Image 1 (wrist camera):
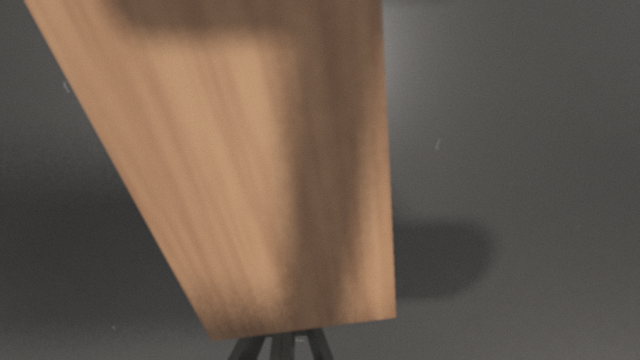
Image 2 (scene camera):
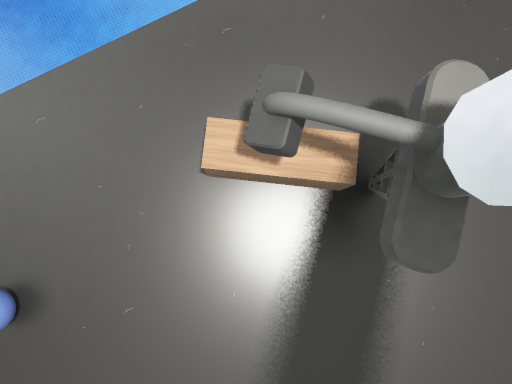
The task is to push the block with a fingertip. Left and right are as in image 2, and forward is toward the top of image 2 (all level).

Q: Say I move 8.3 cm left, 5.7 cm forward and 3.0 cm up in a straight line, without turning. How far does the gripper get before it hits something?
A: About 2.8 cm
